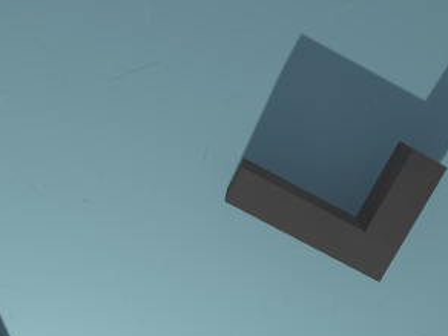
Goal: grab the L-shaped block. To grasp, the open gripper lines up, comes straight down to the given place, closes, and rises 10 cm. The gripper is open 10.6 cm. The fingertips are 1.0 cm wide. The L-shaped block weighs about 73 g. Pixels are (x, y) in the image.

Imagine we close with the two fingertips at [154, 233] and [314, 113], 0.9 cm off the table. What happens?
It slips out as the fingers close.
